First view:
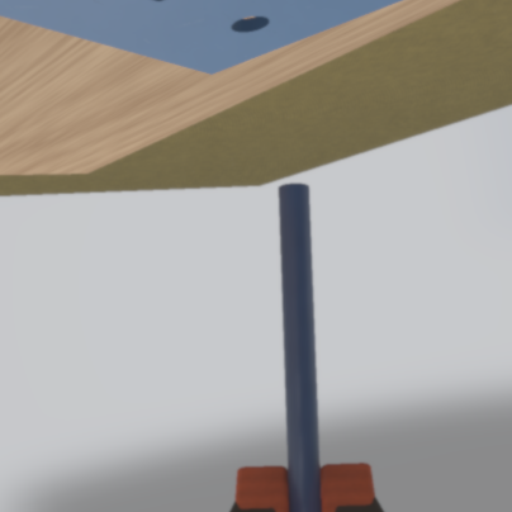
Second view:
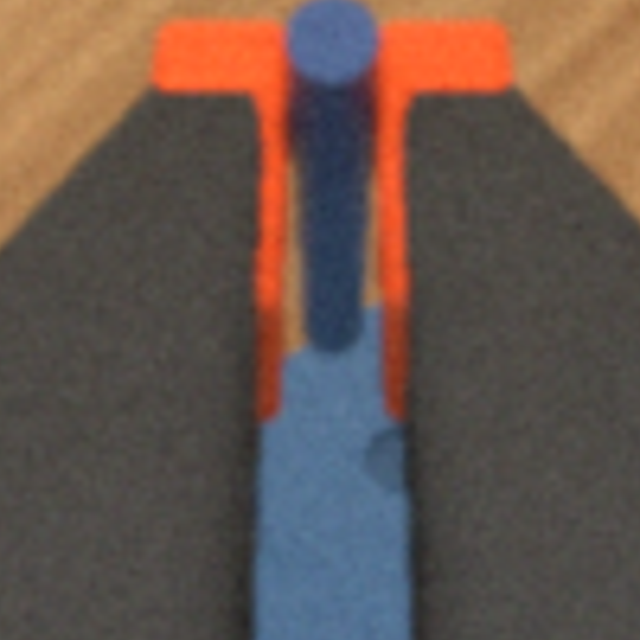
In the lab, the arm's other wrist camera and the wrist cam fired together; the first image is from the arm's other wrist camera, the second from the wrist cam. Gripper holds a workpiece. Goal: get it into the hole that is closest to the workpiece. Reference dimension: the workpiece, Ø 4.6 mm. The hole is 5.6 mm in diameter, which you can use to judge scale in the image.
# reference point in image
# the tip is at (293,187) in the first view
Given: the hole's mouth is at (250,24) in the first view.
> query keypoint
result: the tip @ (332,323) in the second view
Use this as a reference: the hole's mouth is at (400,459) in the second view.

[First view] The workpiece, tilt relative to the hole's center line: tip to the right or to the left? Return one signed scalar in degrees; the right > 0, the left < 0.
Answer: 8

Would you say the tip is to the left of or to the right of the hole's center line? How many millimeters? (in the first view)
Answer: right, 2.0 mm

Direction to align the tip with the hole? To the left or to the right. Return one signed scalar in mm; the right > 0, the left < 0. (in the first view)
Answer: -2.0

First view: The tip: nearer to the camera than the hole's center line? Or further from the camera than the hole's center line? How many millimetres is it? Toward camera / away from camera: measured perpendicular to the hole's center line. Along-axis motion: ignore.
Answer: further, 1.9 mm

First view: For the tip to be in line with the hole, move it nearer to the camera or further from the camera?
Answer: nearer

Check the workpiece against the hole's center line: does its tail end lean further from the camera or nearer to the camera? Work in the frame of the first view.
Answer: nearer

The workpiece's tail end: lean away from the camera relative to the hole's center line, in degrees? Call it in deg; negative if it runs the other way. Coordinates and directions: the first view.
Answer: -8

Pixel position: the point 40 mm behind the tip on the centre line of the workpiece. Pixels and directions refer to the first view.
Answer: (303,467)

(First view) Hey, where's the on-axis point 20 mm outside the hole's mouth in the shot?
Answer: (275,162)

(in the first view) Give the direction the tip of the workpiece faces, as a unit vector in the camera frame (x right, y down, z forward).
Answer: [-0.03, -0.99, 0.12]

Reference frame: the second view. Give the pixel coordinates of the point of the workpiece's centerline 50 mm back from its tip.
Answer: (332,78)

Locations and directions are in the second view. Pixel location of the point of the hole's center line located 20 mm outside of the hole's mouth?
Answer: (367,366)

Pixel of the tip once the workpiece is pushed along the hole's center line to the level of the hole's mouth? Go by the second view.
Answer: (374,437)

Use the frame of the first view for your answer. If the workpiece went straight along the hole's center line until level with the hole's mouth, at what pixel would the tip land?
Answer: (265,26)
